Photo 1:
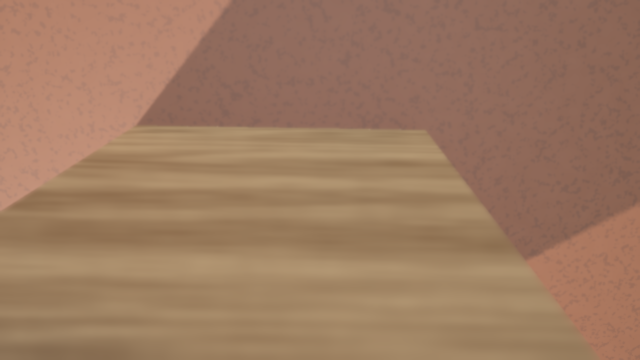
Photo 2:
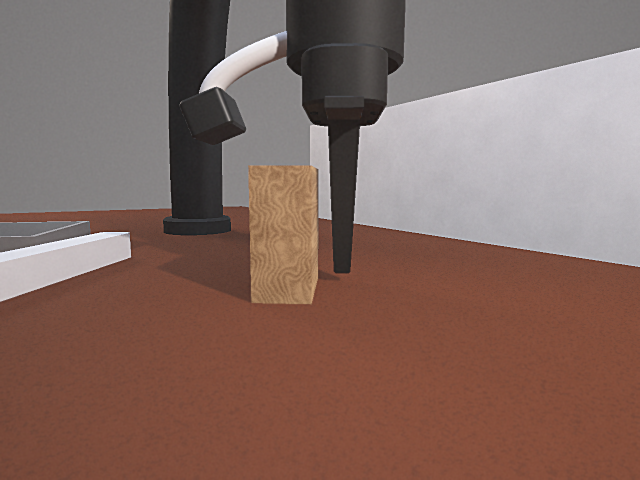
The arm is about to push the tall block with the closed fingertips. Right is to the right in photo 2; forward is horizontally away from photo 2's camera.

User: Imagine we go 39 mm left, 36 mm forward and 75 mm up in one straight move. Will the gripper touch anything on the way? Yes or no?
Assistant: Yes
